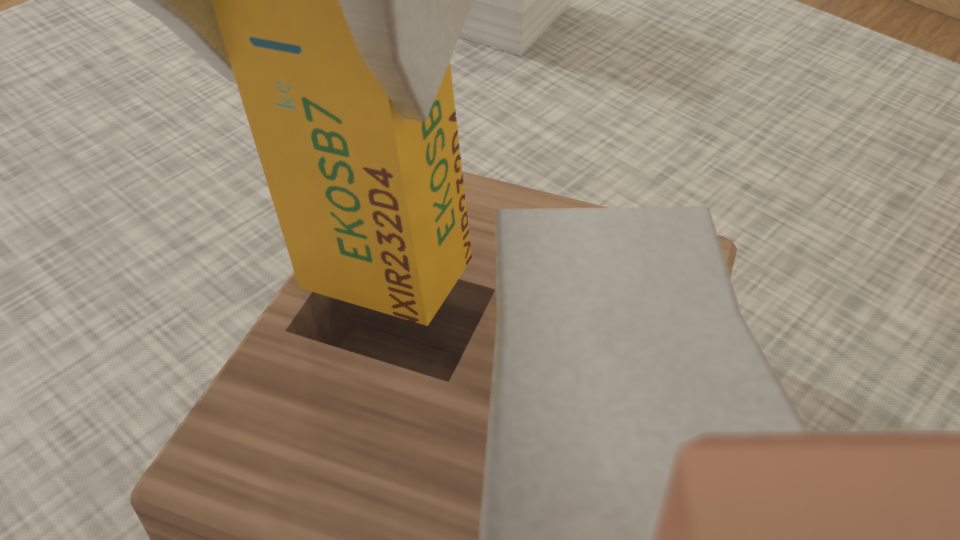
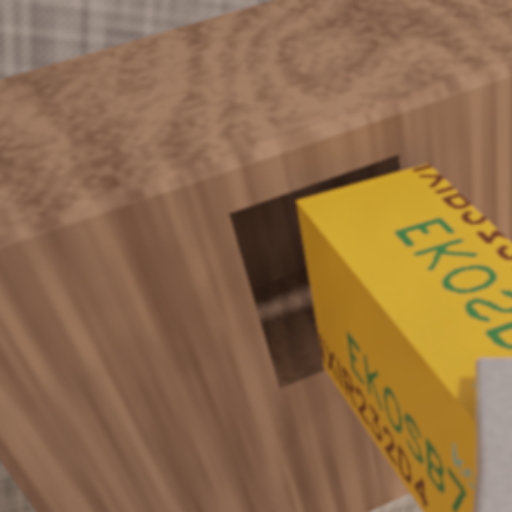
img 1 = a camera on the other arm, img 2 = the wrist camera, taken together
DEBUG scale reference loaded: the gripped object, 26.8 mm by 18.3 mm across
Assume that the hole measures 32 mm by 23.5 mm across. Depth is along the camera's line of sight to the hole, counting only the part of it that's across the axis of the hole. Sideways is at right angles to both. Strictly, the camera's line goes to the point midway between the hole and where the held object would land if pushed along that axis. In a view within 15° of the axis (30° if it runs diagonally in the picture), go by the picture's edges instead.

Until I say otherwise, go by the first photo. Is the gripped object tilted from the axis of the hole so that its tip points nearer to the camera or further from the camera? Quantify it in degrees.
nearer, 2°
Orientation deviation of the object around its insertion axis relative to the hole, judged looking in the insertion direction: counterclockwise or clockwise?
clockwise
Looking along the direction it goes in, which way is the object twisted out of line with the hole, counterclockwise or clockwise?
It's twisted 4° clockwise out of line.
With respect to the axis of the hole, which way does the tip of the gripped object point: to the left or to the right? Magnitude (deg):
right, 4°
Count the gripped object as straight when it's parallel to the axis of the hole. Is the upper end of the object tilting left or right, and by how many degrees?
Left, 4 degrees
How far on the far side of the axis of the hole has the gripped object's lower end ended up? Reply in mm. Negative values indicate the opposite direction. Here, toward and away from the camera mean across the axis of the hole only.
5.2
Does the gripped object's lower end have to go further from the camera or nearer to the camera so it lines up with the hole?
nearer
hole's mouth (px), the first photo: [392, 309]
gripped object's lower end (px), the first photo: [386, 274]
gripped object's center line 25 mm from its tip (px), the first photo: [364, 166]
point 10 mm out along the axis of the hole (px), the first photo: [389, 272]
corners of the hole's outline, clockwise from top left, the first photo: [344, 246], [495, 289], [448, 382], [284, 331]
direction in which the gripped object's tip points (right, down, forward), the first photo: [0.07, 0.72, 0.69]
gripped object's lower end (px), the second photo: [372, 270]
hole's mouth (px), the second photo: [334, 280]
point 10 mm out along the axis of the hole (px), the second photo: [364, 323]
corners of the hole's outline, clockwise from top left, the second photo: [228, 213], [398, 154], [417, 333], [279, 388]
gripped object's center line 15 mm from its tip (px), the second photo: [421, 329]
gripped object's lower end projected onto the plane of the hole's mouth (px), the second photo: [359, 253]
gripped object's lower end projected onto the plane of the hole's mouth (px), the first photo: [387, 289]
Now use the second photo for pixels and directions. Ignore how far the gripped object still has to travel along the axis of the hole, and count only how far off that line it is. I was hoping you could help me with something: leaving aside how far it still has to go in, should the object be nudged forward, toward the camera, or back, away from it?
back
